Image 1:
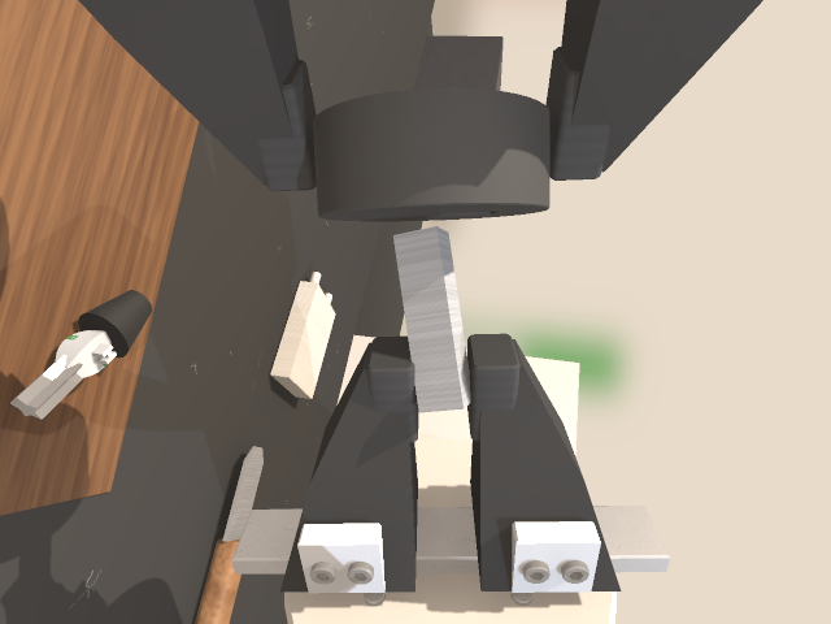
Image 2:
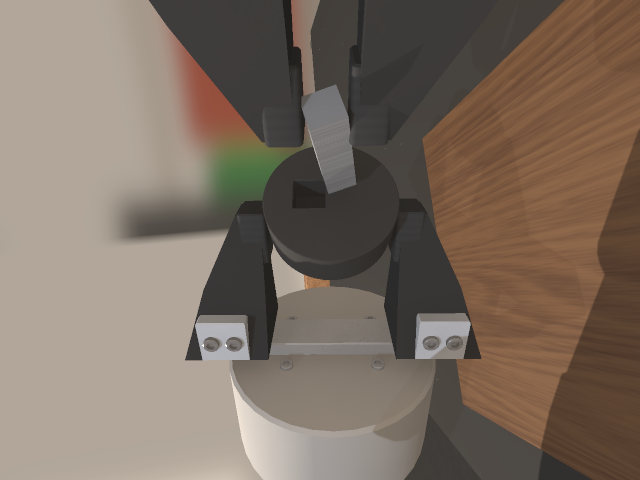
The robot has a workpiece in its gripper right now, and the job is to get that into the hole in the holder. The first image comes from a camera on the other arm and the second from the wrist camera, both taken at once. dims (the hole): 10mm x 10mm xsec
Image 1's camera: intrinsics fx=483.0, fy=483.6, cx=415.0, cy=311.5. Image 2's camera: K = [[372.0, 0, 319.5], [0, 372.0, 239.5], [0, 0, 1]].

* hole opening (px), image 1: (467, 214)
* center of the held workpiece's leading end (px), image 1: (421, 233)
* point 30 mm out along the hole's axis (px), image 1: (470, 367)
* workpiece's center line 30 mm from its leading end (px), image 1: (443, 383)
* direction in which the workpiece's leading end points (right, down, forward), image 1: [-0.15, -0.99, 0.03]
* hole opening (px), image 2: (309, 193)
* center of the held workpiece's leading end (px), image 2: (338, 176)
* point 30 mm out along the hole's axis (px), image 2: (303, 124)
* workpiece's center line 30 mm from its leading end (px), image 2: (325, 119)
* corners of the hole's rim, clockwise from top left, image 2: (293, 180), (325, 180), (325, 207), (292, 207)
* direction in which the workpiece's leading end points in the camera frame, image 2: [0.14, 0.28, 0.95]
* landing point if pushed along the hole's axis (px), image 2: (337, 183)
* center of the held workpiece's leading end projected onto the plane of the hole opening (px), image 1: (421, 216)
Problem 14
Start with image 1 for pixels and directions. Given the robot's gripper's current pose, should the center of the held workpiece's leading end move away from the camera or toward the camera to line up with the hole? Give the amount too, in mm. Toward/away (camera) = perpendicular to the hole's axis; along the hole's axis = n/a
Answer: toward, 3.6 mm
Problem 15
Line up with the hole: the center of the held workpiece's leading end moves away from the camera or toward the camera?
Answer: toward
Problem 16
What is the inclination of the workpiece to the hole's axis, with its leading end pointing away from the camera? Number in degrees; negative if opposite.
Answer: 9
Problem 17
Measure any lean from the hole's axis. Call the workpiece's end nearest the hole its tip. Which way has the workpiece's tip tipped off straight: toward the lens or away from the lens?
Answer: Away from the lens, by 9°.
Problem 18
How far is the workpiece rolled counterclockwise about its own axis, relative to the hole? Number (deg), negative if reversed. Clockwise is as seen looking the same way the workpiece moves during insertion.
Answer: 16
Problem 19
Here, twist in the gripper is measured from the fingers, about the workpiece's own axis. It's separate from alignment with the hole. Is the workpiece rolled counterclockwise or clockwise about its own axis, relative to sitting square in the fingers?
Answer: counterclockwise
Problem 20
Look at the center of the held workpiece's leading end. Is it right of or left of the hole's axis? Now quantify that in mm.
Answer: left, 9.0 mm
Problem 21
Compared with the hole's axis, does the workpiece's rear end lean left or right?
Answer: right
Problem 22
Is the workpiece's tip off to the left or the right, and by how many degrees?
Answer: The left, 7°
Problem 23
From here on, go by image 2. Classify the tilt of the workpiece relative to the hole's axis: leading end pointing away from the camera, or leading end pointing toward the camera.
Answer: away
